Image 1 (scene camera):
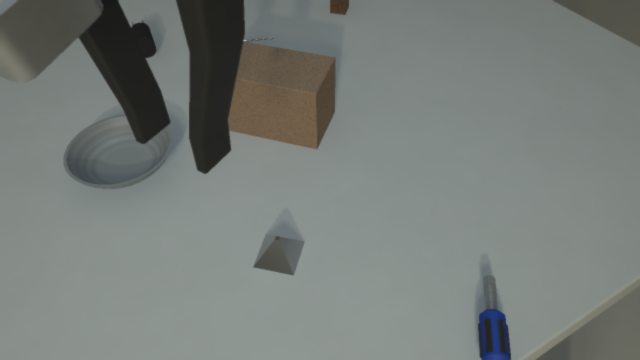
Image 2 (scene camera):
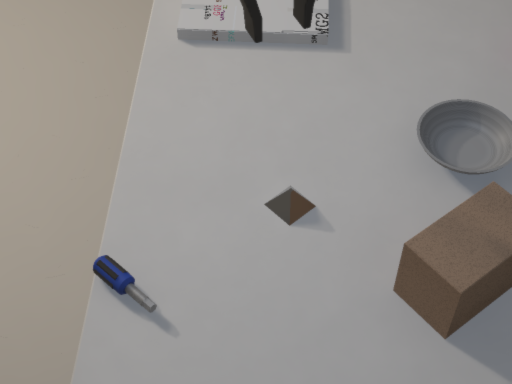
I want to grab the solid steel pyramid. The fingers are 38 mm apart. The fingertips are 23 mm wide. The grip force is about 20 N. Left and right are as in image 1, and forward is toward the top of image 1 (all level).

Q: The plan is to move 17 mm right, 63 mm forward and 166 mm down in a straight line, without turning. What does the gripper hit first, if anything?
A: The solid steel pyramid
